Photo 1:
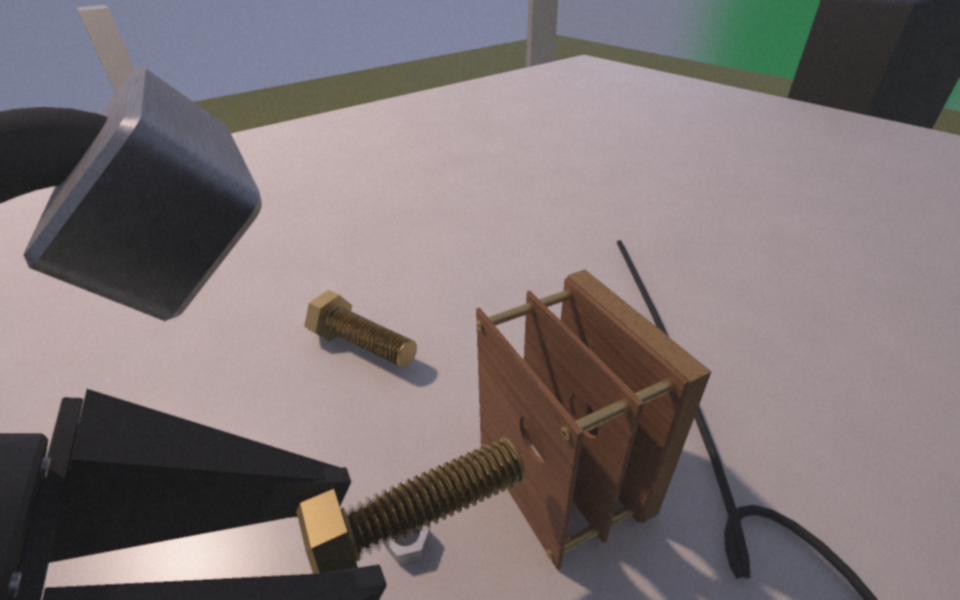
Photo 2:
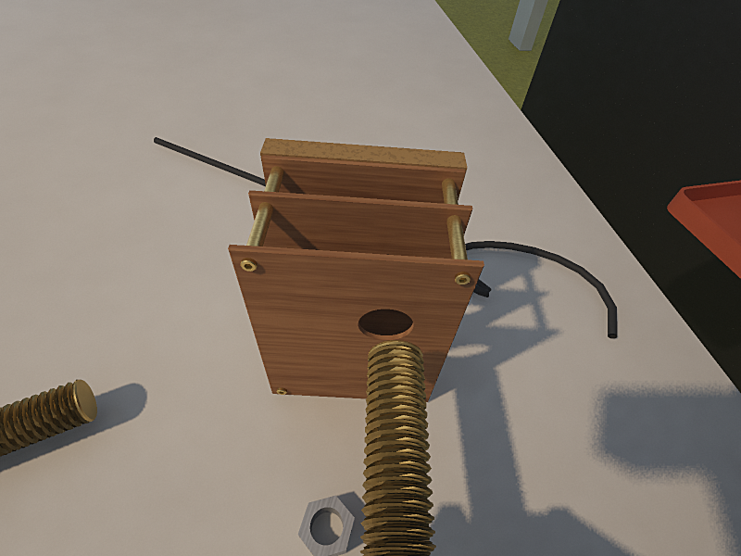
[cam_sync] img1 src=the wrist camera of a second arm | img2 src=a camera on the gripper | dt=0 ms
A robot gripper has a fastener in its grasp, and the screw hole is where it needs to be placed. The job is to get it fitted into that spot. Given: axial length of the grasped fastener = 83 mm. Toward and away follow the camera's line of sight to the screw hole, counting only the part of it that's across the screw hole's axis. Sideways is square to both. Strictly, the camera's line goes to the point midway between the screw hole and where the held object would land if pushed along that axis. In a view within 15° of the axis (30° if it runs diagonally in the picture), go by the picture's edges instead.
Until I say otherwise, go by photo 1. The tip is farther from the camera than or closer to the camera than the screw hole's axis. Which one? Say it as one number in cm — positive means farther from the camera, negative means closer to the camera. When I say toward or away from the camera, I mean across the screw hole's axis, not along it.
-0.06
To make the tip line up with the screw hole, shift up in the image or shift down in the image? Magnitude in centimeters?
0.39 cm up
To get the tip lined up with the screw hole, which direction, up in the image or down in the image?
Up
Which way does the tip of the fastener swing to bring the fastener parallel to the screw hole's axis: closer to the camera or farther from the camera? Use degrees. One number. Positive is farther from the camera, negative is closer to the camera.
-1
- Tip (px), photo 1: x=513, y=459
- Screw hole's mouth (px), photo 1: x=532, y=439
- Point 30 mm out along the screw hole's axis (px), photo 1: x=468, y=469
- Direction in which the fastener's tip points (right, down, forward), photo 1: [0.89, -0.28, 0.37]
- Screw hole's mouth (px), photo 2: x=385, y=325
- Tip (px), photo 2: x=395, y=354
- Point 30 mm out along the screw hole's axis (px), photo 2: x=384, y=403
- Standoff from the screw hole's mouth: 1.10 cm
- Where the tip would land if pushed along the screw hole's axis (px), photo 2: x=395, y=328
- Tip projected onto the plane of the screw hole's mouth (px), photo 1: x=536, y=448
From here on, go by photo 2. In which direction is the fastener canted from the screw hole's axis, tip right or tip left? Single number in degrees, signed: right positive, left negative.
0
